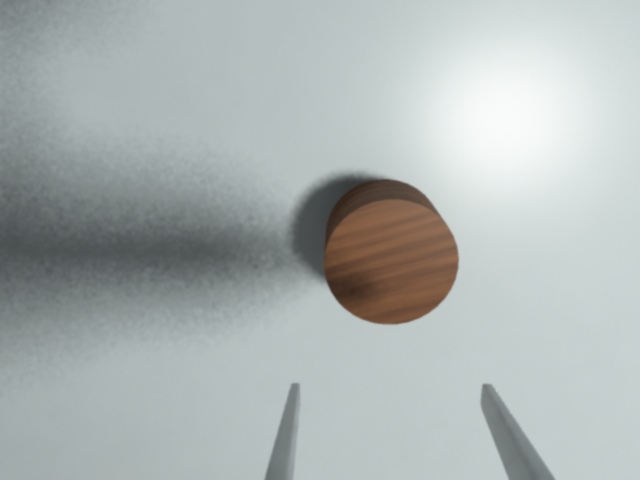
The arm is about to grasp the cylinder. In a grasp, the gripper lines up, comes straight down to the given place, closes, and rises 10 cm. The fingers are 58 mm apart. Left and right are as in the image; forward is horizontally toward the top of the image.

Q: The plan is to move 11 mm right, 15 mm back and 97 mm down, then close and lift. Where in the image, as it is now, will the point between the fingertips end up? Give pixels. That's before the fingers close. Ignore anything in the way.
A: [391, 305]

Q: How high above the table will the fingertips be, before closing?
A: 23 mm

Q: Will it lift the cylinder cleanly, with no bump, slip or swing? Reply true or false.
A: false
